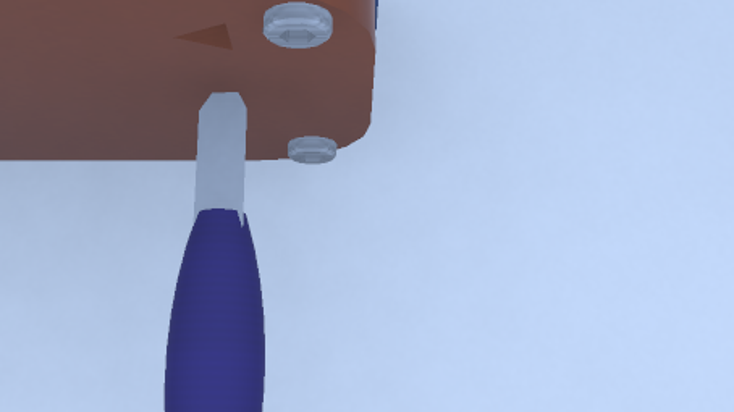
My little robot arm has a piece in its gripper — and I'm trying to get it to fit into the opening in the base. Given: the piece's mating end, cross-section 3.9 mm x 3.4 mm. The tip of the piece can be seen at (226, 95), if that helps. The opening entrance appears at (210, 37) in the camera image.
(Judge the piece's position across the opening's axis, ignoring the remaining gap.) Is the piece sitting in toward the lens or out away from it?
out
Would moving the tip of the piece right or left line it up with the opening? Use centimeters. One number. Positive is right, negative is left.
-0.14
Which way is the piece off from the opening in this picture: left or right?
right
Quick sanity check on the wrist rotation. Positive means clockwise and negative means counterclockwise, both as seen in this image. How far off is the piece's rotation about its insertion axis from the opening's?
24°
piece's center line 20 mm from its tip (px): (216, 347)
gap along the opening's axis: 0.08 cm
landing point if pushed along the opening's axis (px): (227, 85)
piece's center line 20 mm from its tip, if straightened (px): (216, 347)
